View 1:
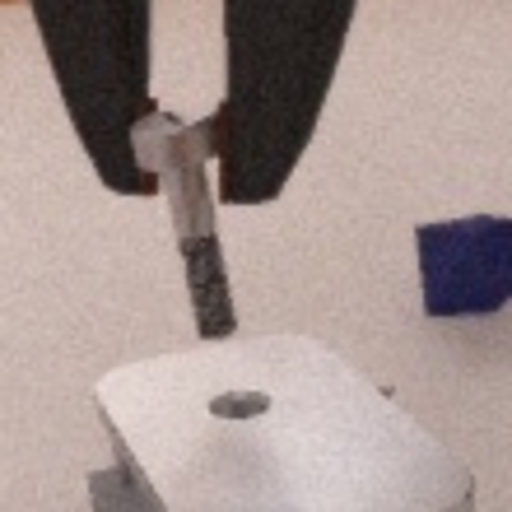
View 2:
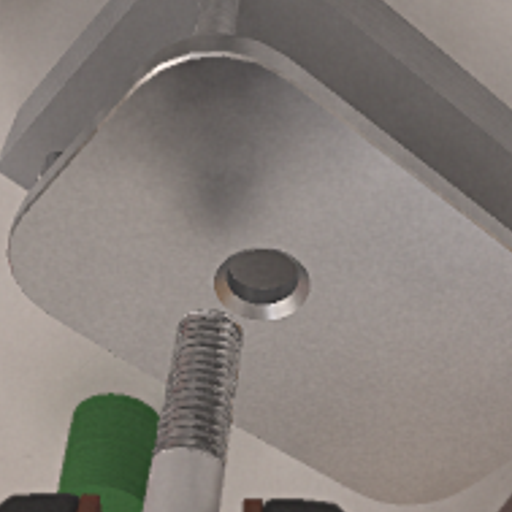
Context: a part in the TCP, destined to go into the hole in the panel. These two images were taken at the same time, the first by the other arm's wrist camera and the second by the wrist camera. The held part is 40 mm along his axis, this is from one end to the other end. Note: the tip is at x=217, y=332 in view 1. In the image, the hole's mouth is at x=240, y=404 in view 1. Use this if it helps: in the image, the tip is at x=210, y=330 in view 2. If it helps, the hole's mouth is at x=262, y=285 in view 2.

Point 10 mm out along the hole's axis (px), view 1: x=235, y=354
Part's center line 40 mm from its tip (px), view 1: x=173, y=120
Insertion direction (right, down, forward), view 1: [0.08, 0.89, 0.46]
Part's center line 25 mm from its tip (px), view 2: x=181, y=509
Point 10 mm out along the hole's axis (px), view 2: x=260, y=338
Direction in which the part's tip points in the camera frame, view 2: [0.07, -0.63, 0.78]
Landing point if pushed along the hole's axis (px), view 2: x=216, y=263
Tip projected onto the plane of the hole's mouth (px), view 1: x=223, y=392
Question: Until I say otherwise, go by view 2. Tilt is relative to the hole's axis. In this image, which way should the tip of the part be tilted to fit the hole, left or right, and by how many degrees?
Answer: Left, 3 degrees
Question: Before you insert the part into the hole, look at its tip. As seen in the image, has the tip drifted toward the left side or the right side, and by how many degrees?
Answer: The right side, 3 degrees
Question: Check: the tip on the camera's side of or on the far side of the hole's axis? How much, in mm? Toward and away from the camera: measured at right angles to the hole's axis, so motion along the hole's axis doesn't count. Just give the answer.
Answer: Camera's side, 3 mm
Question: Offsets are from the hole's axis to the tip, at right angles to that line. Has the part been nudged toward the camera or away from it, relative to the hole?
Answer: Toward it
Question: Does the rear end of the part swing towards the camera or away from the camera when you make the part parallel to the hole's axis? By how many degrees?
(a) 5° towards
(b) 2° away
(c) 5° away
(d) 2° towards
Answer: a
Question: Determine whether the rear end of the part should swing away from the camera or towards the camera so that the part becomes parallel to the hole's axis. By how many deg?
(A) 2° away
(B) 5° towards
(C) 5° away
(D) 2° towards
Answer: B
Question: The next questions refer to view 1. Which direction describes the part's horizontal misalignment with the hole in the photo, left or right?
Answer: Left
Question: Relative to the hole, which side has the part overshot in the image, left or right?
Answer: Left
